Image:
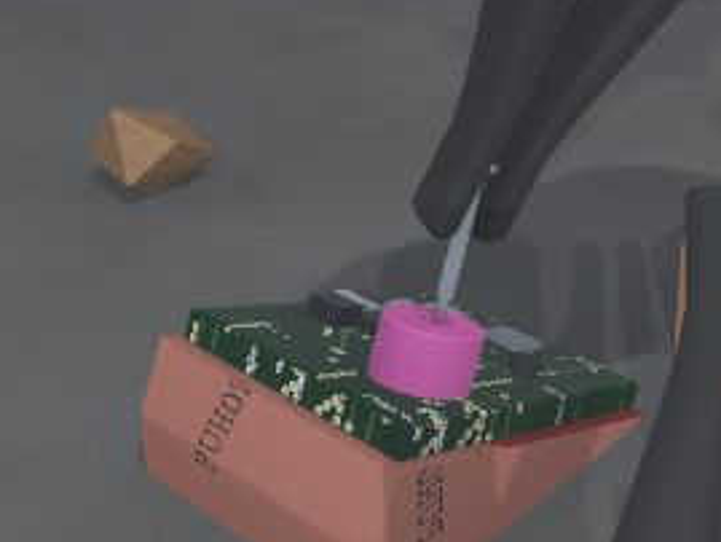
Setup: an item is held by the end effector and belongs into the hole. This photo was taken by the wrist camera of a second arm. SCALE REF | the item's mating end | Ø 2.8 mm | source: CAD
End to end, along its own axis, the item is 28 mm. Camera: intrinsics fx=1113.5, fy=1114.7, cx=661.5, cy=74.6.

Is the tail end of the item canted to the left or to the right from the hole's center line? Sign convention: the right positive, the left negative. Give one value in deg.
0
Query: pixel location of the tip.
(438, 318)
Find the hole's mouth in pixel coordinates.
(435, 320)
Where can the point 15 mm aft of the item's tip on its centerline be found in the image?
(461, 233)
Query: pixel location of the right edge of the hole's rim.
(451, 324)
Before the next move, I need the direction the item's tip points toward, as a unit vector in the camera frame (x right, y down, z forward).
[-0.26, 0.97, 0.00]
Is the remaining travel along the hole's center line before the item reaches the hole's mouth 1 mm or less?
Yes
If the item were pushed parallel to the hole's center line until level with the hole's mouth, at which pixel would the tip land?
(438, 319)
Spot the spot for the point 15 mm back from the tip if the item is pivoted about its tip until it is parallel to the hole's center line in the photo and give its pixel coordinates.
(461, 233)
